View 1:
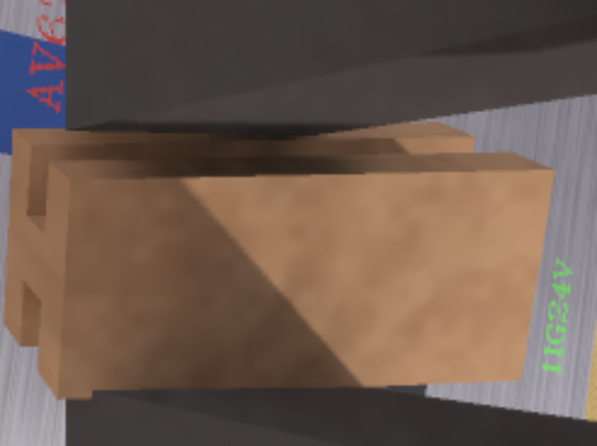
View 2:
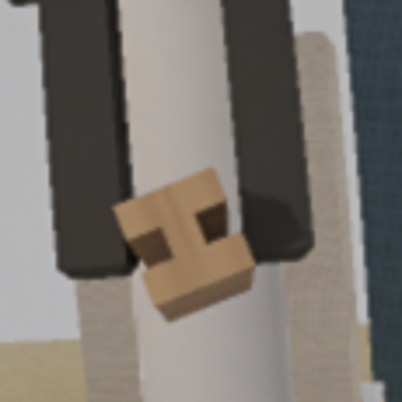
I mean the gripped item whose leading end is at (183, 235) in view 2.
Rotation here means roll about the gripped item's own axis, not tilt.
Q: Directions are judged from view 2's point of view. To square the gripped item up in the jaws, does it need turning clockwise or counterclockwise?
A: clockwise
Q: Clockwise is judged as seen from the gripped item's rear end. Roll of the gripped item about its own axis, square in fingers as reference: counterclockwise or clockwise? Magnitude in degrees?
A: clockwise, 17°
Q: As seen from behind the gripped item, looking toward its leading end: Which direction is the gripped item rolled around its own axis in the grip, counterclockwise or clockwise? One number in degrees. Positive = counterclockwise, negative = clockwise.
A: -17
